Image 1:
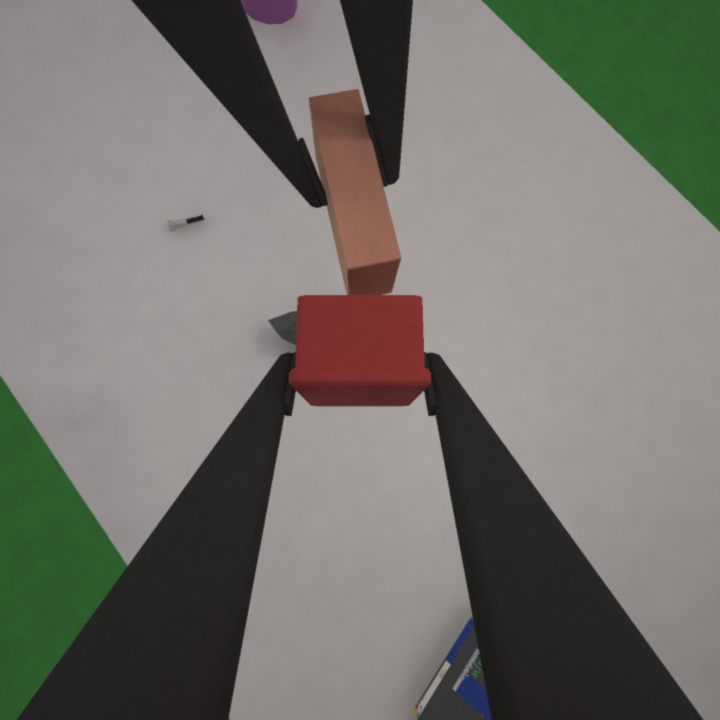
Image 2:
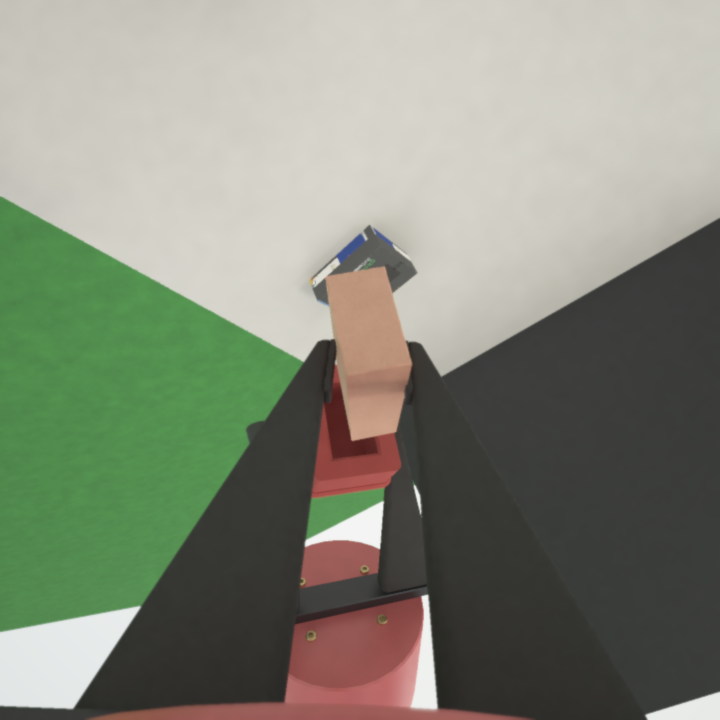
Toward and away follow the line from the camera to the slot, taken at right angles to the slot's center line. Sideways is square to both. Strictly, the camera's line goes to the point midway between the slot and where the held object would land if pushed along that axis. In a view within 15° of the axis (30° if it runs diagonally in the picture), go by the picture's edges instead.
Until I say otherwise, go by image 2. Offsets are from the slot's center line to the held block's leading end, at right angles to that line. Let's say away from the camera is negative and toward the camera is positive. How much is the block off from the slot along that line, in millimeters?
-3.4 mm

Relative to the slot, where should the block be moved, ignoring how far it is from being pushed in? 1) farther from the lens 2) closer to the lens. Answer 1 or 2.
2

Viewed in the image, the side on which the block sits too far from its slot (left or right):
Right

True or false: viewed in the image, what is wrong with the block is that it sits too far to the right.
True

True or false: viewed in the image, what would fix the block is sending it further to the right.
False

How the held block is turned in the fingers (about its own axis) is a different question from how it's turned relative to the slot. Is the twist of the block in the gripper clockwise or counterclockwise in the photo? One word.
counterclockwise

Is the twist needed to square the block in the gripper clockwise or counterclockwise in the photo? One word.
clockwise

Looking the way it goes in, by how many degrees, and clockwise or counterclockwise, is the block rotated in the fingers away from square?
It's rotated 13° counterclockwise away from square.

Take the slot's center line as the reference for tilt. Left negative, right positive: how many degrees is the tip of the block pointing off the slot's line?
9°

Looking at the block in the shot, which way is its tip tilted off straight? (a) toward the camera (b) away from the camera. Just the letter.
b

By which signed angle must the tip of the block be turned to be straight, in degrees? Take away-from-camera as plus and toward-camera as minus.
-8°

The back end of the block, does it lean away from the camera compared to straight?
No
